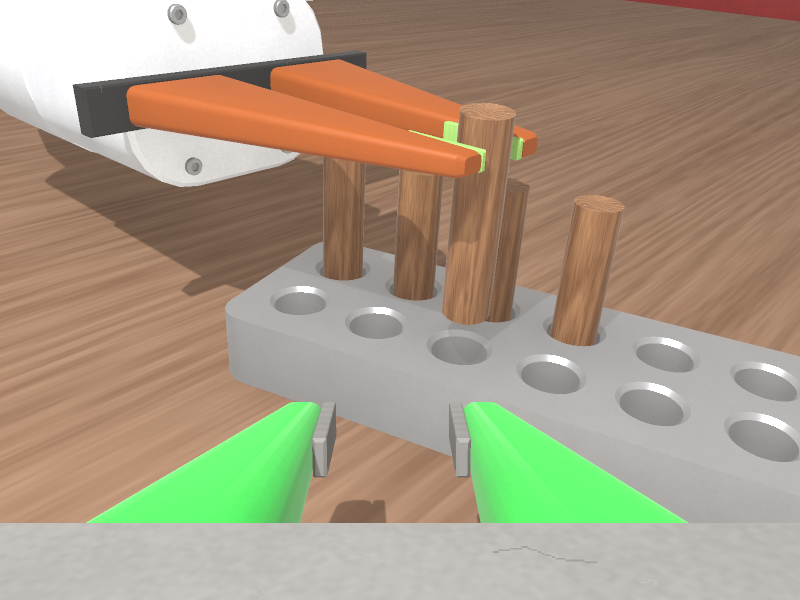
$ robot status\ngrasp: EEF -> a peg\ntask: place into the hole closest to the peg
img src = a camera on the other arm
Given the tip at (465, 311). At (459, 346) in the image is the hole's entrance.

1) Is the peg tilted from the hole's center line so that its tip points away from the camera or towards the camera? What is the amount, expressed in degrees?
away, 4°
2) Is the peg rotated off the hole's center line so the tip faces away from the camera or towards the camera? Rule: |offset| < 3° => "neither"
away
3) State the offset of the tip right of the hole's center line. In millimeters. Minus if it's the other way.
+1
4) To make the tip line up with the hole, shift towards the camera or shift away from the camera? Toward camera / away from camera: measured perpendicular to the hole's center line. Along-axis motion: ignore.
towards
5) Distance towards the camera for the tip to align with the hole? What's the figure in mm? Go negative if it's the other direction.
+4
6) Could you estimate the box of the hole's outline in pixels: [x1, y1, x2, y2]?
[431, 332, 487, 362]
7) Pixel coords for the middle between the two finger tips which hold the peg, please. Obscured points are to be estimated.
(502, 155)
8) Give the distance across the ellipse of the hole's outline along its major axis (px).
56 px
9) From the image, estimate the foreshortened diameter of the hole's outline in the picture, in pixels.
29 px
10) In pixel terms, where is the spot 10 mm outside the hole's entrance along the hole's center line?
(463, 311)
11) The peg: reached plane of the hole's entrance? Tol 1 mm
no
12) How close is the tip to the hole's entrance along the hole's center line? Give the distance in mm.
8 mm
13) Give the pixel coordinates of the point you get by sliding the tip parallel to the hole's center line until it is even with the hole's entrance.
(462, 338)
